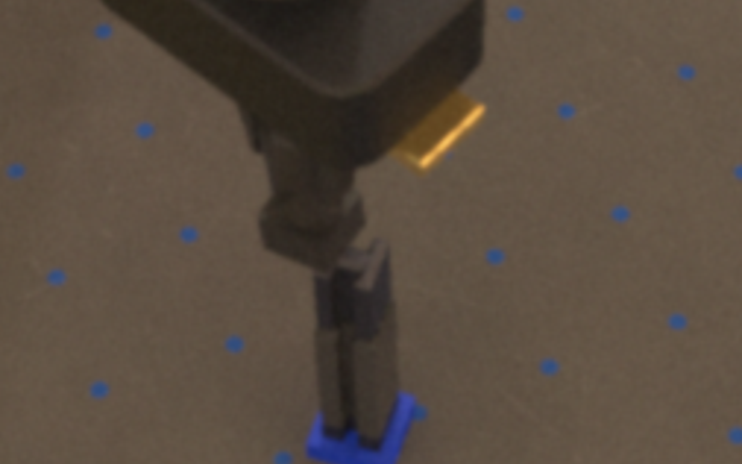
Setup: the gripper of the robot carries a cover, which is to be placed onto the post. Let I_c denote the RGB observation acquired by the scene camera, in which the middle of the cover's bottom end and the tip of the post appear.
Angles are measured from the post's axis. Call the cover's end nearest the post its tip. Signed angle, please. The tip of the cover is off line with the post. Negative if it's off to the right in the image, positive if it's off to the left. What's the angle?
-4°
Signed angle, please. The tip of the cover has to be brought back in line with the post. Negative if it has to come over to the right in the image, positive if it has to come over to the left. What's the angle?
4°
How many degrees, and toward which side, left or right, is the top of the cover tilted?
4 degrees, left
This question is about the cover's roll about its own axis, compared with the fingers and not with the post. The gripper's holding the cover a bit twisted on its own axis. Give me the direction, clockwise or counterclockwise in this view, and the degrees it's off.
Counterclockwise, 10°
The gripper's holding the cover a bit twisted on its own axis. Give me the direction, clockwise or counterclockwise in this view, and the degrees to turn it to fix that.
Clockwise, 10°
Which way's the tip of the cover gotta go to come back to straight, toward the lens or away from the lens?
Away
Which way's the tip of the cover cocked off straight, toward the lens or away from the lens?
Toward
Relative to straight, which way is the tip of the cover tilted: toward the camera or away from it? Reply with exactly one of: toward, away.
toward
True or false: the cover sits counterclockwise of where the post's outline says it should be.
False.
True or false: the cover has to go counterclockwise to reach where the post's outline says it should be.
True.
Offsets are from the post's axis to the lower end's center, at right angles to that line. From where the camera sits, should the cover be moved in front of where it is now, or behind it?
in front
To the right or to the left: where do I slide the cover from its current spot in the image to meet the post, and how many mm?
To the right, 9.9 mm
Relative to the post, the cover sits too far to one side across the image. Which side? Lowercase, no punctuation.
left
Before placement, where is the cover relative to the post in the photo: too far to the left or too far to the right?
It's too far to the left.
